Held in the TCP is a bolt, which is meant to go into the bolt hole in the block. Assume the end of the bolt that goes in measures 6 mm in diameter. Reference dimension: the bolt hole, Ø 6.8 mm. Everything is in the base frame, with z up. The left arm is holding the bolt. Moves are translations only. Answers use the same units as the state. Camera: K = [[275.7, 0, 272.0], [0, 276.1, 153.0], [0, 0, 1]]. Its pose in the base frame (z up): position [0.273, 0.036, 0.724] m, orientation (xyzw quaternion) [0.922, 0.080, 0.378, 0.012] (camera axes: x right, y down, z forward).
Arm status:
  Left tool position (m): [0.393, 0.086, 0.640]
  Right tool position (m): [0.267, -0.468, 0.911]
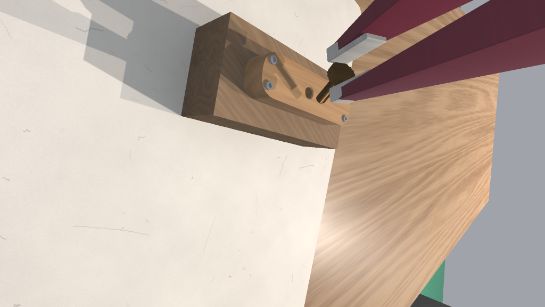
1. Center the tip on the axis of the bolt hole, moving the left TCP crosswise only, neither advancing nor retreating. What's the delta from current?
[0.000, 0.005, 0.000]
